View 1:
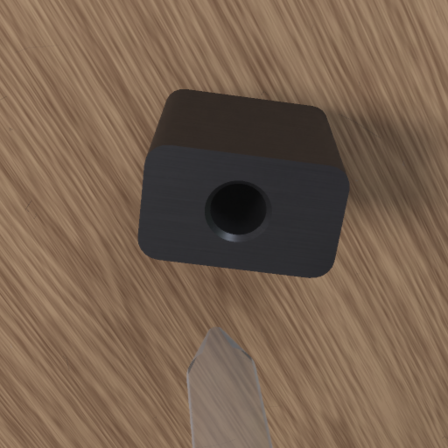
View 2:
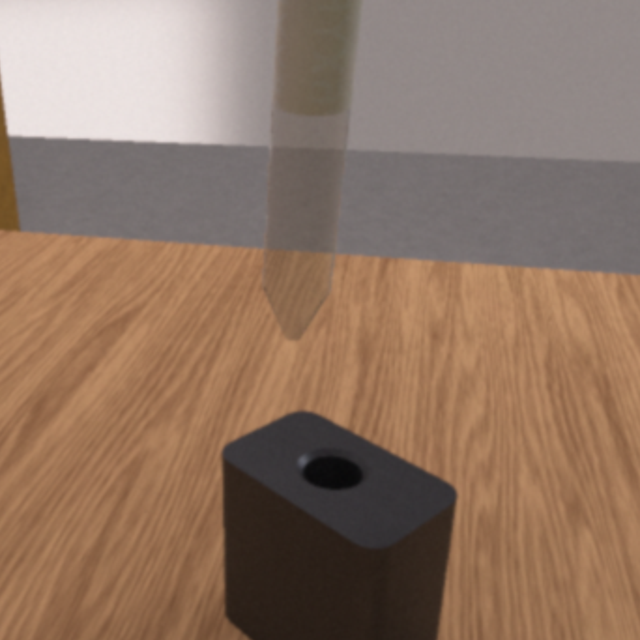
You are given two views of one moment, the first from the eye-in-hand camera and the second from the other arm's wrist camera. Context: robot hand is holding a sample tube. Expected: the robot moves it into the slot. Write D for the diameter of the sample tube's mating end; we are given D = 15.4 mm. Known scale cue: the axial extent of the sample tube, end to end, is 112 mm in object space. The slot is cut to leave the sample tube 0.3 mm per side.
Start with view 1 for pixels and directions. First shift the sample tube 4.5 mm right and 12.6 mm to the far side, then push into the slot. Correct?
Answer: Not yet. That move goes the wrong way. Tilt the sample tube's rear end 8° left and 5° to the near side, pivoting on its tip. Move the sample tube 4.5 mm right and 12.6 mm to the near side. Then guide it straight in.
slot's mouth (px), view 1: x=238, y=211
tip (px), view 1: x=215, y=333
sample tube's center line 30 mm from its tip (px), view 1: x=229, y=430
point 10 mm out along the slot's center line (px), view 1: x=238, y=227
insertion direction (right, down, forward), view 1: [0.00, -0.38, 0.92]
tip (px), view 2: x=292, y=336
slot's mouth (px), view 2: x=332, y=468
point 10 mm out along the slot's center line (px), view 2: x=334, y=436
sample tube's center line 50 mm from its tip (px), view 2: x=309, y=130
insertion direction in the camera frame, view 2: [0.02, 0.89, 0.45]
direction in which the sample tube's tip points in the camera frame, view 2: [-0.01, 0.81, 0.59]
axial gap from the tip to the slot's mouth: 41.5 mm
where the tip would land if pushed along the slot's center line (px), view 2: x=288, y=482
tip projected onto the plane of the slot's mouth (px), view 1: x=220, y=250
